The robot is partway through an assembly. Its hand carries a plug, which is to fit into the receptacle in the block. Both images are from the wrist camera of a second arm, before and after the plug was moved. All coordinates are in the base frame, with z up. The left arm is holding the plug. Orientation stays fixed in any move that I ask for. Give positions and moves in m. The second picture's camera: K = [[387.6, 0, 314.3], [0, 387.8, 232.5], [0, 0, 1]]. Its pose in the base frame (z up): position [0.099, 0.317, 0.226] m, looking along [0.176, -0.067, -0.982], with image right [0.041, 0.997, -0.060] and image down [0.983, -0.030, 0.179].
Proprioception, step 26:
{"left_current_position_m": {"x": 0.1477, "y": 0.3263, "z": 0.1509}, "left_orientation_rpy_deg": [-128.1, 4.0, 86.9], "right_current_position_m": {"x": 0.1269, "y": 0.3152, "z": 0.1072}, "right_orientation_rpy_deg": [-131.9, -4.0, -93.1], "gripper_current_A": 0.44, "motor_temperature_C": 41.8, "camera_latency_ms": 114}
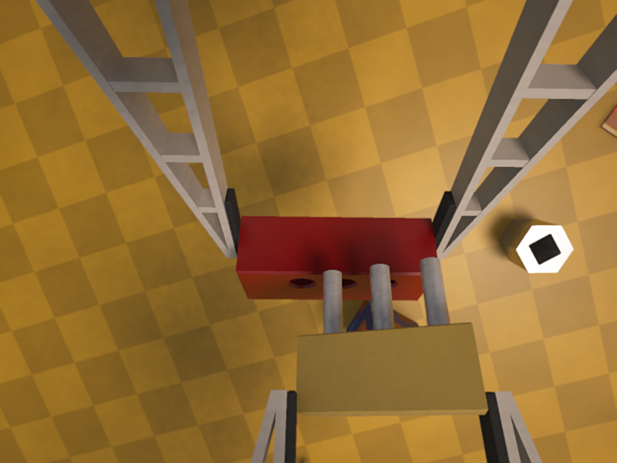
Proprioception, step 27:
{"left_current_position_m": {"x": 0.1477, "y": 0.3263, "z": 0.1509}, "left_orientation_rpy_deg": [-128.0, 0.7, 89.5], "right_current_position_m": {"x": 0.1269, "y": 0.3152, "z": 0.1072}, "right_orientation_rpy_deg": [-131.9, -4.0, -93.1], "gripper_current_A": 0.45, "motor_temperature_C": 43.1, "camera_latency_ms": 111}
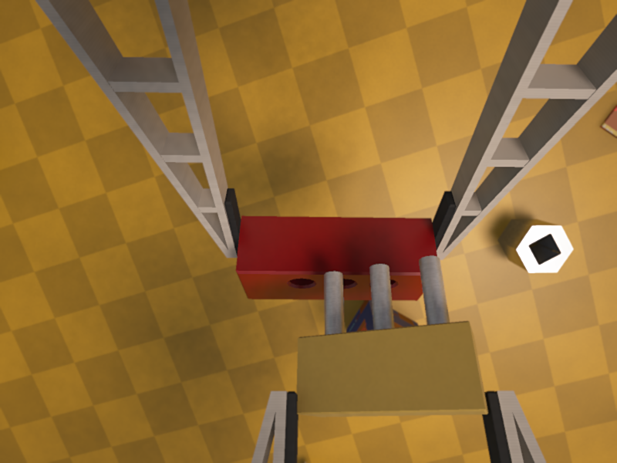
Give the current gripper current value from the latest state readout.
0.45 A
